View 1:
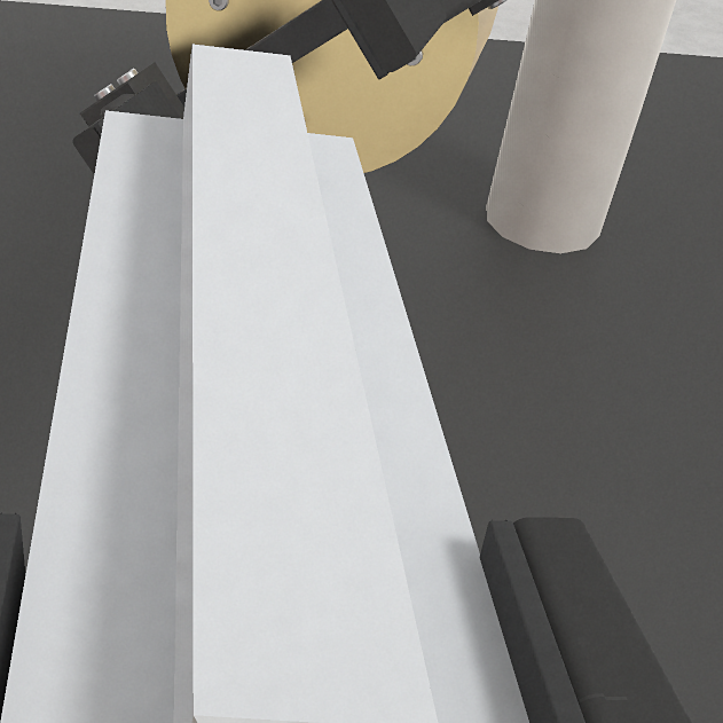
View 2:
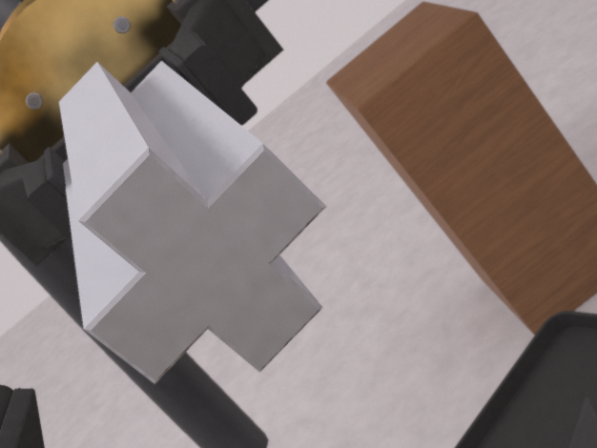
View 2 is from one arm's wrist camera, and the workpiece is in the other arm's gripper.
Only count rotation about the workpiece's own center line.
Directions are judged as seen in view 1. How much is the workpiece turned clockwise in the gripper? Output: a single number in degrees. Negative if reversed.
5
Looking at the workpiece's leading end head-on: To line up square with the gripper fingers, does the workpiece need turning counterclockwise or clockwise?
clockwise
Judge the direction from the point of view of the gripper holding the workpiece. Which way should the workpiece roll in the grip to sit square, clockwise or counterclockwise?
counterclockwise
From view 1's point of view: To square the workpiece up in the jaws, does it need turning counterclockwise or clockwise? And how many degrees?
5° counterclockwise
